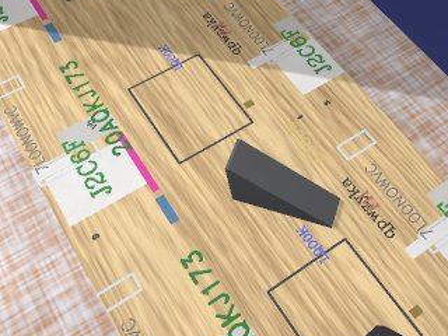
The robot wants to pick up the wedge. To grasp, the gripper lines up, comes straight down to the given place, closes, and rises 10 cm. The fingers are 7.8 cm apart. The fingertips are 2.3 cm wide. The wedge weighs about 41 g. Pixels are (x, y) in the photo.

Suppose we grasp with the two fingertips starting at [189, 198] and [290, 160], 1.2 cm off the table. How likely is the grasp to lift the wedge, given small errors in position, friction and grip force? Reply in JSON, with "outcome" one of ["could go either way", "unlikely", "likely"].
{"outcome": "could go either way"}
